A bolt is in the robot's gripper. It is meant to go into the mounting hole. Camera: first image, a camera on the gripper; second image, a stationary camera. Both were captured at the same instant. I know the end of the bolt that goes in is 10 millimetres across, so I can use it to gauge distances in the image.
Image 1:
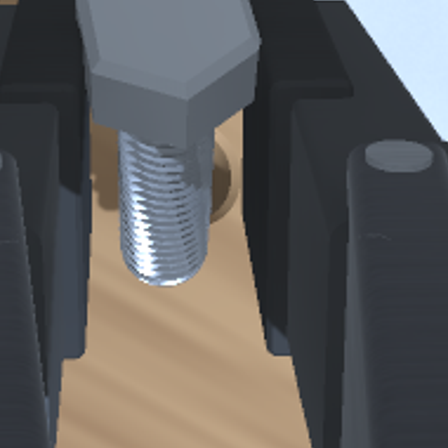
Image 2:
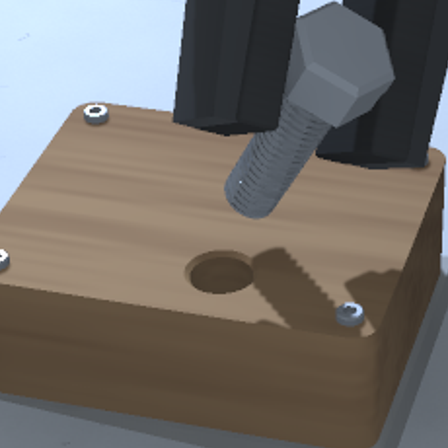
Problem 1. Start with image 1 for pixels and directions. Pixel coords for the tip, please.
[164, 249]

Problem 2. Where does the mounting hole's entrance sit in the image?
[192, 173]

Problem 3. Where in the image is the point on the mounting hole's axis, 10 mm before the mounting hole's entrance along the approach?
[227, 159]

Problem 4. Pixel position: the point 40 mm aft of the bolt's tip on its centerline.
[167, 27]

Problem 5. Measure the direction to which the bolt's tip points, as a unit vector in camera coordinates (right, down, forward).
[0.00, 0.62, 0.79]

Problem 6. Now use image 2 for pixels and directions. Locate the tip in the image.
[249, 196]

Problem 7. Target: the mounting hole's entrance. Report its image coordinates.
[221, 271]

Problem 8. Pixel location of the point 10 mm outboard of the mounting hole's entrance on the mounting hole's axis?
[217, 222]

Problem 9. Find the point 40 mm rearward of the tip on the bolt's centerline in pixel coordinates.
[342, 52]

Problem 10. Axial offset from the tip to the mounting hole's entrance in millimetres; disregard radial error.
7.7 mm

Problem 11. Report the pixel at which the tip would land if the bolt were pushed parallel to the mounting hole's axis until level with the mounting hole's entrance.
[251, 233]

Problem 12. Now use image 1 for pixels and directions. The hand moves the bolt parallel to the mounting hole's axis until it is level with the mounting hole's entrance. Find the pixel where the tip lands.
[138, 256]

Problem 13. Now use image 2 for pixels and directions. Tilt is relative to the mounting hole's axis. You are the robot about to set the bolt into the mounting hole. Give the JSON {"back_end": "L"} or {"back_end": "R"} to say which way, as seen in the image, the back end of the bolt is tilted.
{"back_end": "R"}

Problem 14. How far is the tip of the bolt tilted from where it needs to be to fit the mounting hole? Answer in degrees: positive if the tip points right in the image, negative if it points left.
-23°

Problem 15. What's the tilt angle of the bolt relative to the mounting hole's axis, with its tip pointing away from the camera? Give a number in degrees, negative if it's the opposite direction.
23

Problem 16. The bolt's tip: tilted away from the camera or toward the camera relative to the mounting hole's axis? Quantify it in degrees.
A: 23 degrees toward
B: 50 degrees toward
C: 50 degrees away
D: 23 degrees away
D

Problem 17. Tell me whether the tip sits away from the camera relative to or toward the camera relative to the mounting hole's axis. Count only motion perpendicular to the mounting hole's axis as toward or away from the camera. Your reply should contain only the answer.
away
